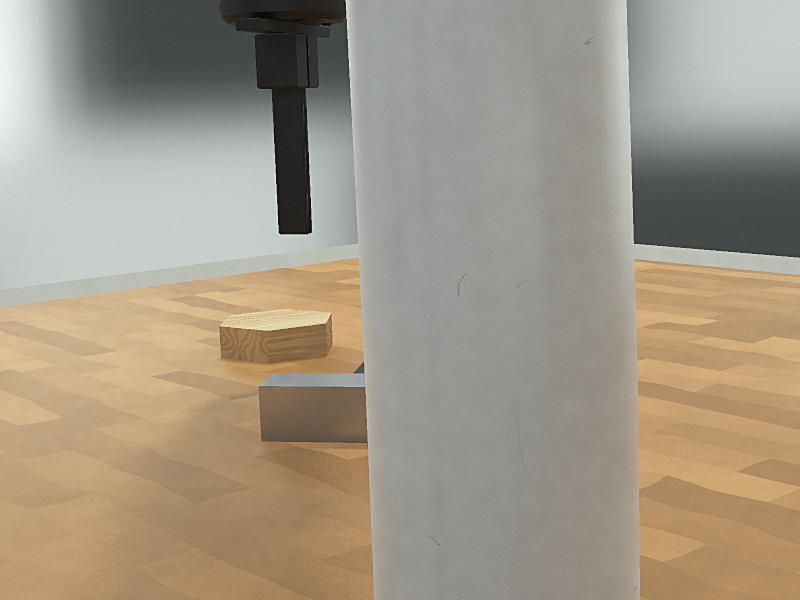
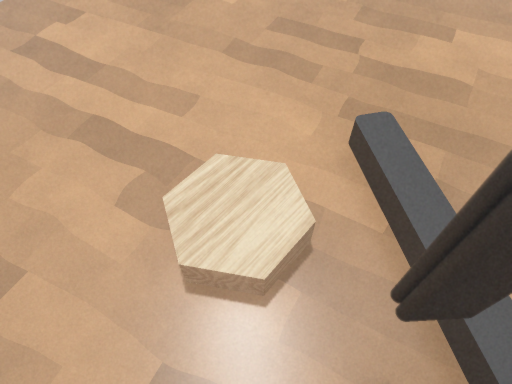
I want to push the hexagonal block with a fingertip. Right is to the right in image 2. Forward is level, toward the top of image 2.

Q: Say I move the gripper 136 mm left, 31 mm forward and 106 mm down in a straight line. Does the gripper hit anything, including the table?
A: Yes.
